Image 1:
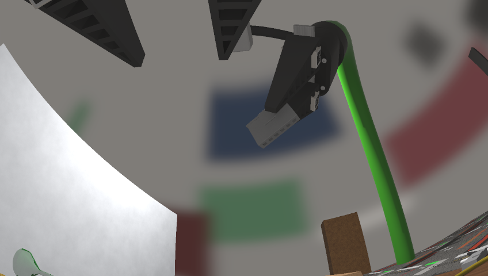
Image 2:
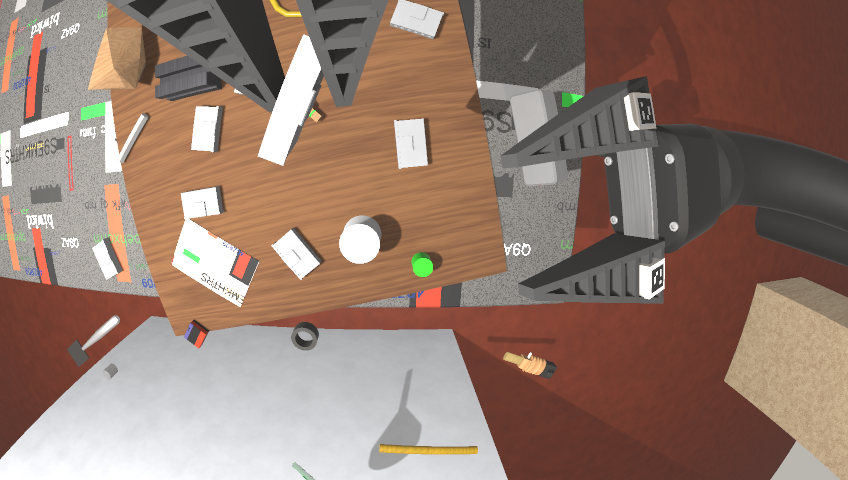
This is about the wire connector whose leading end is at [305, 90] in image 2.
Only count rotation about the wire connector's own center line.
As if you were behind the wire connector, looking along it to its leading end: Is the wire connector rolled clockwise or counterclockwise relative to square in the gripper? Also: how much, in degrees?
clockwise, 28 deg
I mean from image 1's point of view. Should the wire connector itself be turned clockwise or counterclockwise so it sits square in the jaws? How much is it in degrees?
clockwise, 28 deg
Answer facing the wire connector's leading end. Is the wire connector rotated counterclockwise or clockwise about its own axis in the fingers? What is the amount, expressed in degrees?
counterclockwise, 28 deg
